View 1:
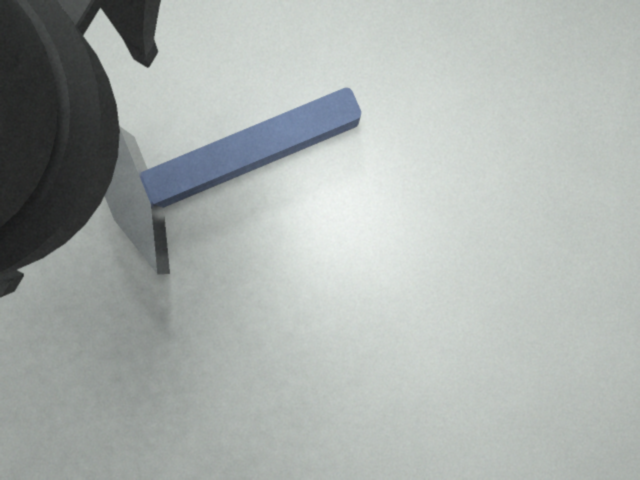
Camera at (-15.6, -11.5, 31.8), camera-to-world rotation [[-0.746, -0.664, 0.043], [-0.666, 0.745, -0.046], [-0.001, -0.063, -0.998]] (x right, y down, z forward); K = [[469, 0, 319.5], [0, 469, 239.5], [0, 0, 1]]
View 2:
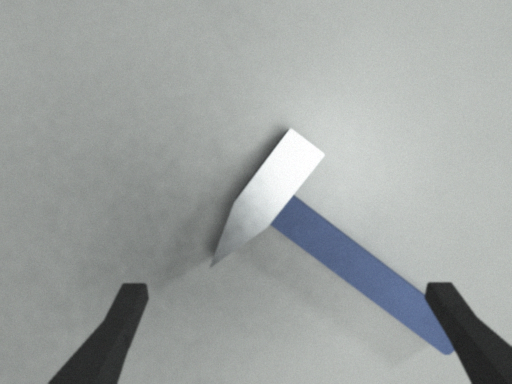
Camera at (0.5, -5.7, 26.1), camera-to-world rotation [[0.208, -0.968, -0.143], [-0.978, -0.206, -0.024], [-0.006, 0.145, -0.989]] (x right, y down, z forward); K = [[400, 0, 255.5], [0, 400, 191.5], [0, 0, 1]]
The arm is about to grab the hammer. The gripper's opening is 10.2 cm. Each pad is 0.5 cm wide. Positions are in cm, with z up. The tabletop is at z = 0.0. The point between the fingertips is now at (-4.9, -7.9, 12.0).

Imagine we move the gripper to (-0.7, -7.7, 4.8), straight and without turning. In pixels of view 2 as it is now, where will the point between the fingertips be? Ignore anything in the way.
(289, 163)

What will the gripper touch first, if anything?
Nothing
